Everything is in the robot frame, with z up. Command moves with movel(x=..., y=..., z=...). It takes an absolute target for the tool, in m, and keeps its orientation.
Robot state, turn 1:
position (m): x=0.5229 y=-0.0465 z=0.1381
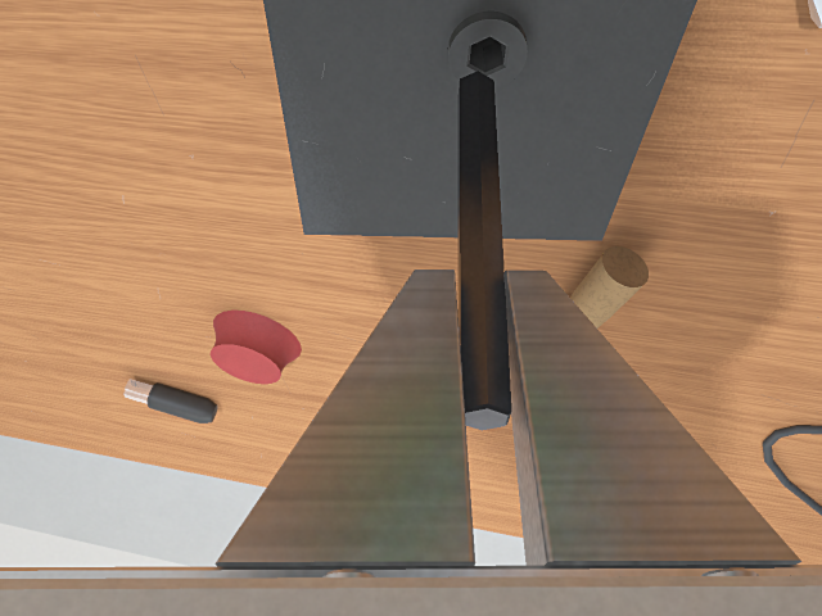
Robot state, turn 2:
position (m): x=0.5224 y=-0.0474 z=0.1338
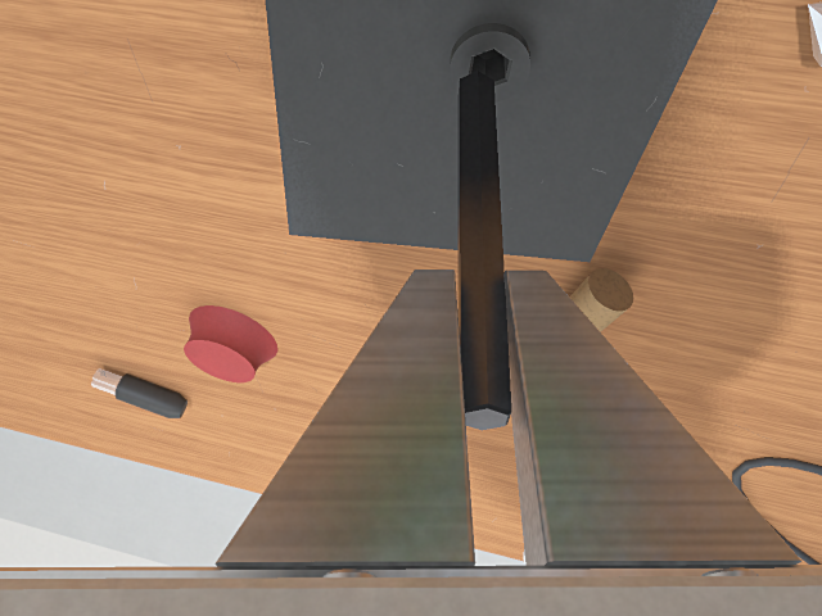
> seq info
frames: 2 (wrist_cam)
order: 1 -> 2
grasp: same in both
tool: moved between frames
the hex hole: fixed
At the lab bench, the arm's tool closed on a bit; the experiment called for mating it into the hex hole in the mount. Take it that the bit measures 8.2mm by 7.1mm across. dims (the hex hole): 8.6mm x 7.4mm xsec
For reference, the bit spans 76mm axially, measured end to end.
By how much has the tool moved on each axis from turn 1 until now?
x=-0.0005 y=-0.0009 z=-0.0043

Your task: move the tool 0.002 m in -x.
movel(x=0.5204, y=-0.0474, z=0.1338)
